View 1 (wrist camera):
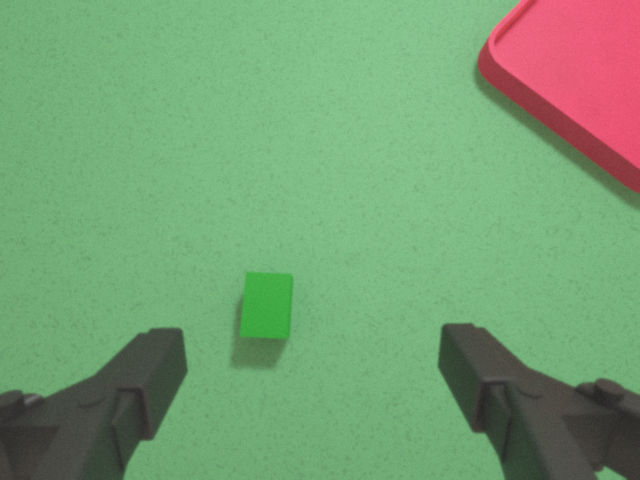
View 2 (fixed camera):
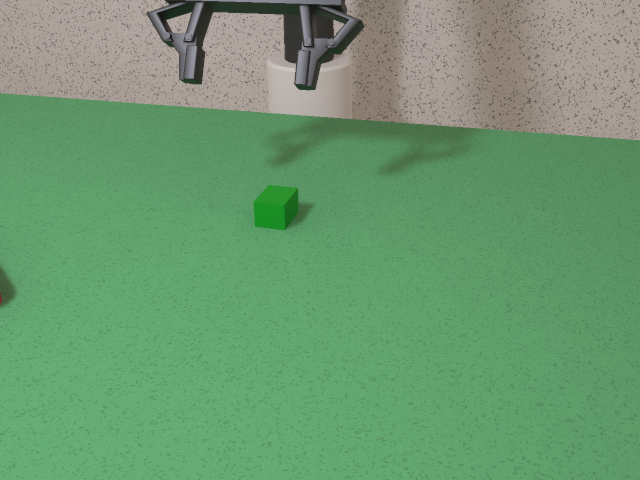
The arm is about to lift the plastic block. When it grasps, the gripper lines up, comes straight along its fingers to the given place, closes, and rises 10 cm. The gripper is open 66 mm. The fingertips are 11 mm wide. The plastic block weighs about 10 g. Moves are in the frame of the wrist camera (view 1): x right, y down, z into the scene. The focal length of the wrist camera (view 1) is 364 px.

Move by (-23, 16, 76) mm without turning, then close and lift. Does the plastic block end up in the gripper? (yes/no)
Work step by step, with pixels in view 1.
Open fingertips: (195, 335) and (336, 333)
Their height above the table: 10 mm
Way in: clear.
The fingers overlap it by 8 mm from their tips.
Width at the pads: 21 mm
Once gripped, the pads press on it head-on.
Weight: about 10 g
Center of mass: (268, 305)
The pads can hold that.
Answer: yes
